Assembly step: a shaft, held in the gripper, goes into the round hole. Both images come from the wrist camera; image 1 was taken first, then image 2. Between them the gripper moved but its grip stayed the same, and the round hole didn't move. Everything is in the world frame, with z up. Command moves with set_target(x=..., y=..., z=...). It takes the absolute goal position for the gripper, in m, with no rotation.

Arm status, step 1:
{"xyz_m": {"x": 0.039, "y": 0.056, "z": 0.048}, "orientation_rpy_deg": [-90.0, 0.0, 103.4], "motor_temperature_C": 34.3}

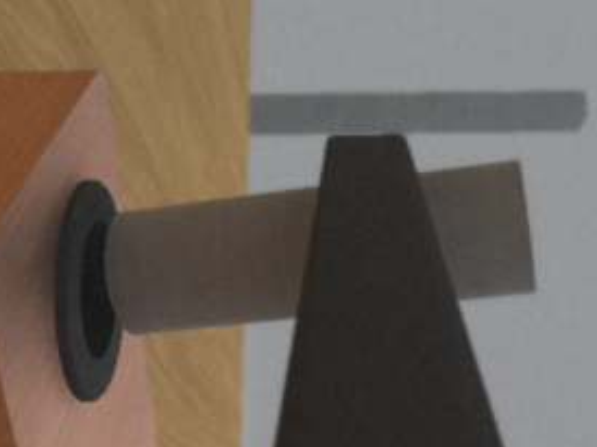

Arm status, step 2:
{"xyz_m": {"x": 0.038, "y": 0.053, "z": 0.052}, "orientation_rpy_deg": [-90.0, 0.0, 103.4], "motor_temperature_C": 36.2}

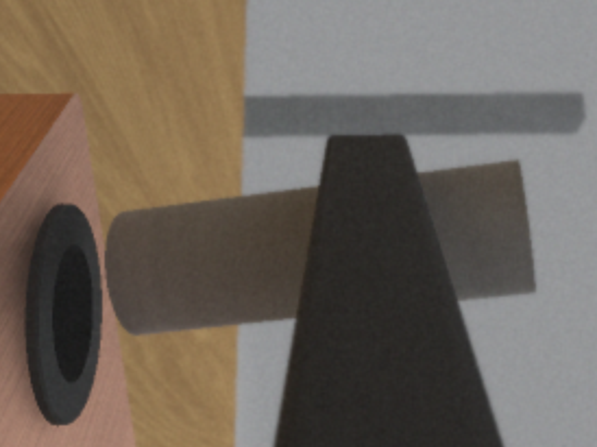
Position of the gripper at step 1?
{"x": 0.039, "y": 0.056, "z": 0.048}
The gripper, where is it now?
{"x": 0.038, "y": 0.053, "z": 0.052}
